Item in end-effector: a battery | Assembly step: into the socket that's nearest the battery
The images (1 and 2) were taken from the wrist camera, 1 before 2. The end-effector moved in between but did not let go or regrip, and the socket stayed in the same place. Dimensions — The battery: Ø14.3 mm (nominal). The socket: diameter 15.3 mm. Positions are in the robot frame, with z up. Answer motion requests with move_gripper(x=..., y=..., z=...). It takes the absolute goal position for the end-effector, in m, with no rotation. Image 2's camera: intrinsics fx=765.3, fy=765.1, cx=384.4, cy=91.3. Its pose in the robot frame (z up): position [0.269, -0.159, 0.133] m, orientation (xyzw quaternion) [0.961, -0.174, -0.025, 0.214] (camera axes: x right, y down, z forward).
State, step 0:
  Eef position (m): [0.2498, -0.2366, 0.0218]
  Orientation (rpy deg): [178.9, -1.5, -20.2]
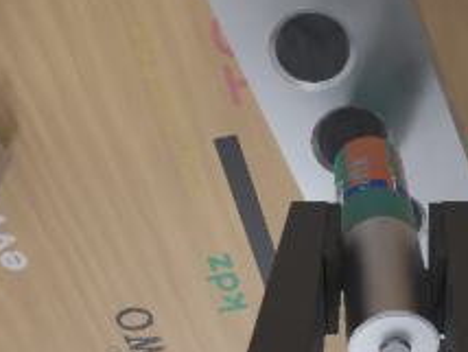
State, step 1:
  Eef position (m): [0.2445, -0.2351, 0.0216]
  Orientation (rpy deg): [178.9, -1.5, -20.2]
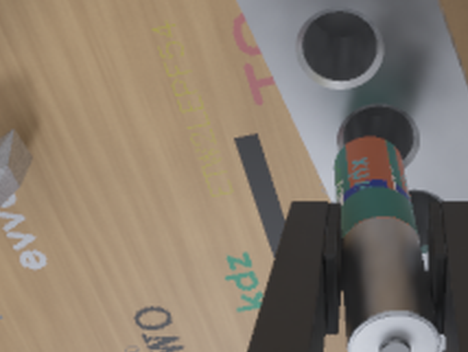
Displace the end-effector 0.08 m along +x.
move_gripper(x=0.3245, y=-0.2351, z=0.0216)
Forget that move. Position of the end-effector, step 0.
[0.2498, -0.2366, 0.0218]
